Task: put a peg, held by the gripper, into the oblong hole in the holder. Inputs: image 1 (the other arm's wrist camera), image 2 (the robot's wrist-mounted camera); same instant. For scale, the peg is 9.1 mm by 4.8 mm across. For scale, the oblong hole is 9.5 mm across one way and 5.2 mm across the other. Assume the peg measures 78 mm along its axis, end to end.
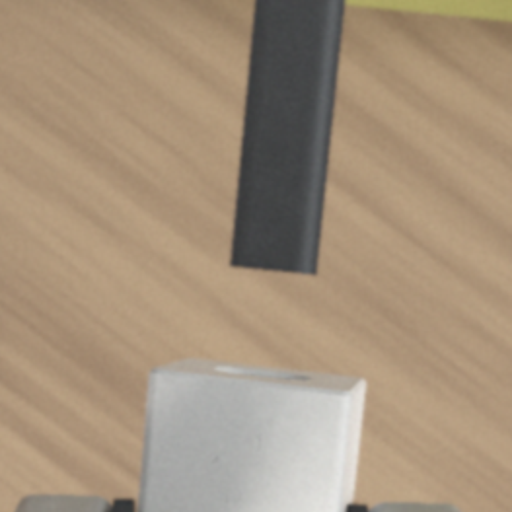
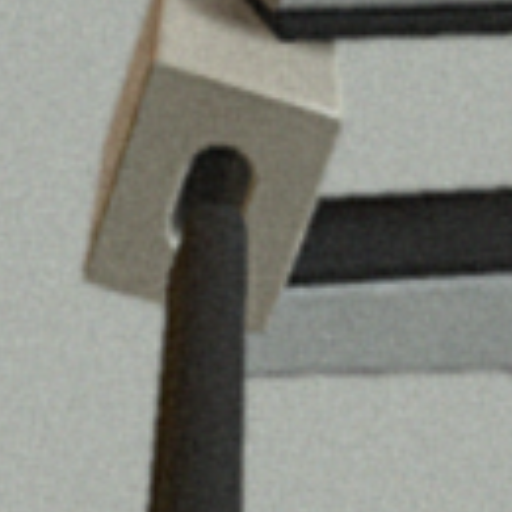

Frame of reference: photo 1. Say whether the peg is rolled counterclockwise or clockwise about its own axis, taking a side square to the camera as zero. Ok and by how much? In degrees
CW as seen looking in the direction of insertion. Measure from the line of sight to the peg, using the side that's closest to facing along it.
Clockwise, 10 degrees

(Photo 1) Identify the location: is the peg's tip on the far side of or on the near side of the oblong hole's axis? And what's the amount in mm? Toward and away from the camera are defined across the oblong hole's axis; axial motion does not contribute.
0 mm

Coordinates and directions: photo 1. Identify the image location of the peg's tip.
(273, 271)

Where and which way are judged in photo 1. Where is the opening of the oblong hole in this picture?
(262, 373)

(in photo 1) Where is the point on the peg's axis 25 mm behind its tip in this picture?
(298, 20)

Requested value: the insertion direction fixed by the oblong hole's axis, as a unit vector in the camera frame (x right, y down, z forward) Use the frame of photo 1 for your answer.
[-0.10, 0.99, 0.12]

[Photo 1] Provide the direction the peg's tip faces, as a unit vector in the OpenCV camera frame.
[-0.10, 0.99, 0.12]

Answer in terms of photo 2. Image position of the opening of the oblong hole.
(210, 201)

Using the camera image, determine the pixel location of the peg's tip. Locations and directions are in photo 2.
(207, 257)

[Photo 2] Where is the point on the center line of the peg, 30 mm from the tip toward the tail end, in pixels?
(196, 453)

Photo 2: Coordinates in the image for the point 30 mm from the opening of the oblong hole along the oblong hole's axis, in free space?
(202, 376)

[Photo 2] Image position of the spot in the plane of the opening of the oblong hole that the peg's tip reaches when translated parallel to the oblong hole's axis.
(209, 201)

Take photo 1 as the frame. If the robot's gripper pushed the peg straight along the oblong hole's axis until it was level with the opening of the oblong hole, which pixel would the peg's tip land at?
(262, 373)
